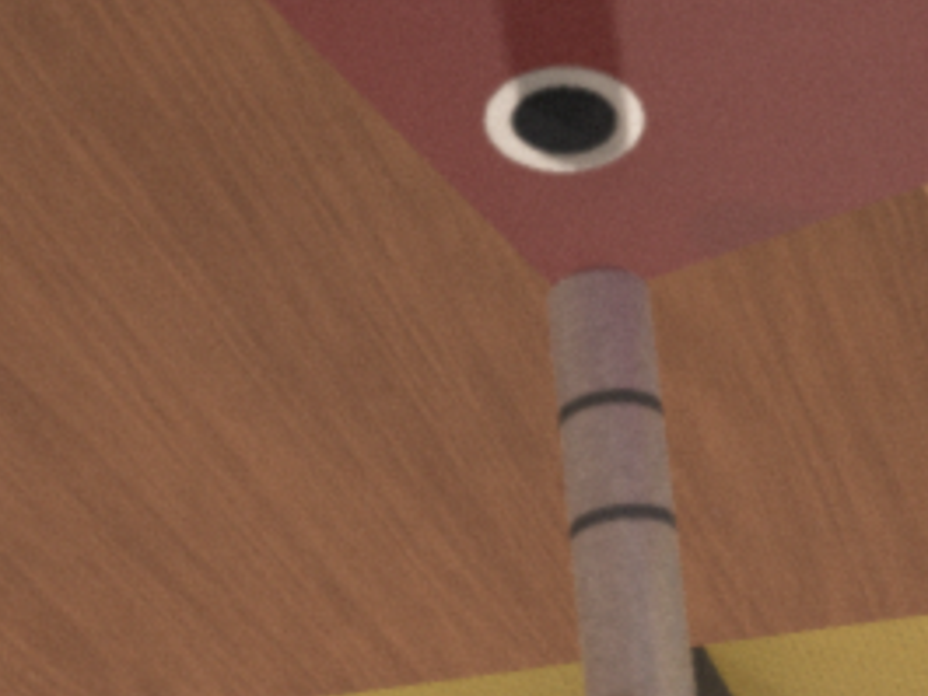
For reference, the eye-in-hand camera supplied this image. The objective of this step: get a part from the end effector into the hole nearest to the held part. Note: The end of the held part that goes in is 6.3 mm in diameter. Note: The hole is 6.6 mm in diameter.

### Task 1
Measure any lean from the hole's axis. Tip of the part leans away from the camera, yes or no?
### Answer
No
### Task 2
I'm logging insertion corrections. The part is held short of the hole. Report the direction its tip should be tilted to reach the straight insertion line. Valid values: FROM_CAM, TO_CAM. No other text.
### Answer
FROM_CAM
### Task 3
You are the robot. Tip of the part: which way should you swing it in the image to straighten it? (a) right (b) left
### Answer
a
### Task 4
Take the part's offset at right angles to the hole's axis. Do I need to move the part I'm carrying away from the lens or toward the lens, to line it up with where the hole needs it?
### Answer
I need to move it toward the lens.
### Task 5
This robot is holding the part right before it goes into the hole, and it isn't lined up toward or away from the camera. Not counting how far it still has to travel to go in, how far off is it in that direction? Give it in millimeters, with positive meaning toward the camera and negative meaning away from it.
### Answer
-7.8 mm
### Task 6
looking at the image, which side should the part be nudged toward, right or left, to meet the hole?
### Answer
left
